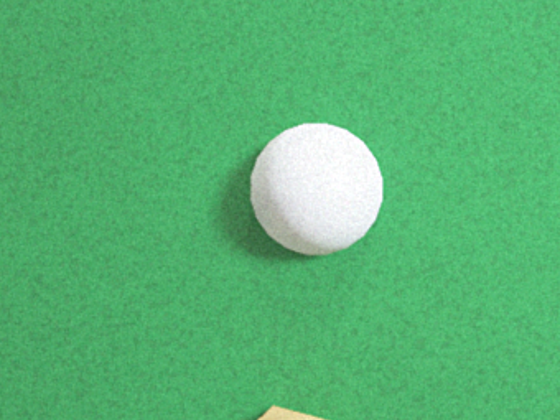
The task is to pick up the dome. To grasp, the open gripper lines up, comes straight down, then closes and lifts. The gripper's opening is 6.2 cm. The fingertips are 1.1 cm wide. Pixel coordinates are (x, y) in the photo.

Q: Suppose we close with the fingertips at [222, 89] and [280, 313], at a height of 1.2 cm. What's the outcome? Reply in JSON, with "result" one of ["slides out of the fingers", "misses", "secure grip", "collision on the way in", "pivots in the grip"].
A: {"result": "slides out of the fingers"}
